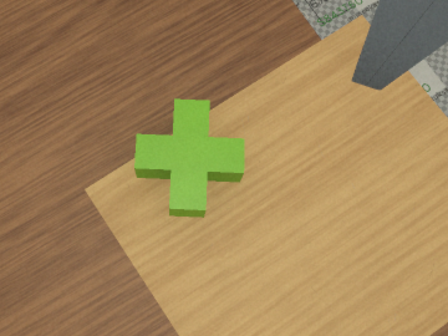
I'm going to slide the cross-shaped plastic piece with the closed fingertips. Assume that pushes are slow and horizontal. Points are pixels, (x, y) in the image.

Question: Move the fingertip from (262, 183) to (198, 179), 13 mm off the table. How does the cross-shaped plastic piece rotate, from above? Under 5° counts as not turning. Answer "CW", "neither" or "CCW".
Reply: CW
